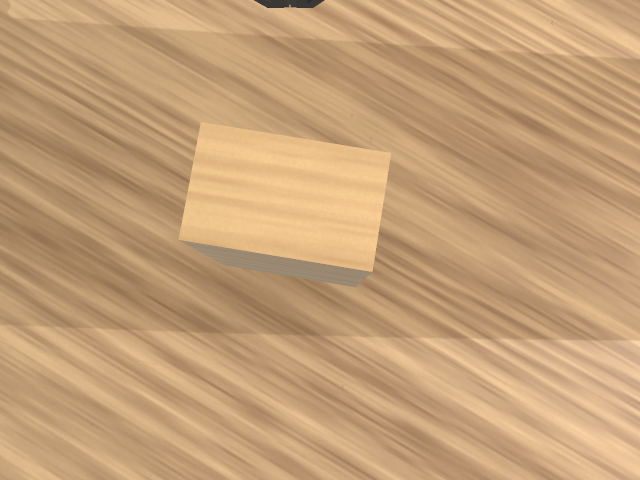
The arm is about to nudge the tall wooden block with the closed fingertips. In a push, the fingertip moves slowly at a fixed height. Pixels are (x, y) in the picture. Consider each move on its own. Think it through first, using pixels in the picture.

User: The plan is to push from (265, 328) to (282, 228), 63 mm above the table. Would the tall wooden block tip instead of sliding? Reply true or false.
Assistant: Center of mass: (292, 219)
The push is 63 mm up, and the edge of the base is 15 mm past the center of mass.
Tipping takes table friction over about 0.2, and most tables have more.
Answer: true

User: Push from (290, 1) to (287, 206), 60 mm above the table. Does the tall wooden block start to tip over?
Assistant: Center of mass: (292, 219)
The push is 60 mm up, and the edge of the base is 15 mm past the center of mass.
Tipping takes table friction over about 0.2, and most tables have more.
Answer: Yes
